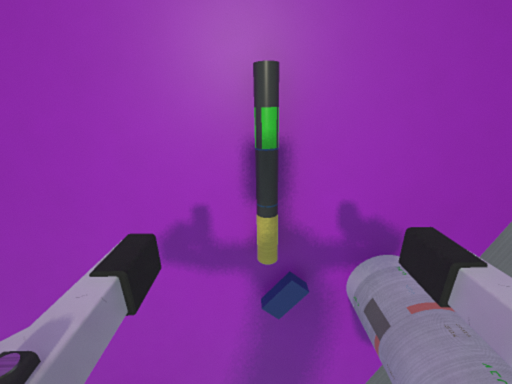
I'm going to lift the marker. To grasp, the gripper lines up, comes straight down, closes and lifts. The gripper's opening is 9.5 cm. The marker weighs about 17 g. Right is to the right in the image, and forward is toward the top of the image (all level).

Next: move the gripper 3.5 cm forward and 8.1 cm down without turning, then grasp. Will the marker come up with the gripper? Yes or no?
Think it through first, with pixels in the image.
Open fingertips: [196, 135] and [339, 132]
Their height above the table: 0.8 cm
Way in: clear.
The fingers overlap it by 0.8 cm from their tips.
Width at the pads: 1.5 cm
Once gripped, the pads press on it about 5° from head-on.
Weight: about 17 g
Center of mass: [266, 175], 2.8 cm horizontally from the middle of where it's gripped
The pads can hold that.
Answer: Yes

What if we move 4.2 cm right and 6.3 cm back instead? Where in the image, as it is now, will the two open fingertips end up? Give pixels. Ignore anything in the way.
[263, 361] and [457, 356]

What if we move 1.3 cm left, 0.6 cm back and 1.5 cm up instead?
[105, 292] and [384, 285]

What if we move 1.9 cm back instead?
[165, 290] and [391, 284]
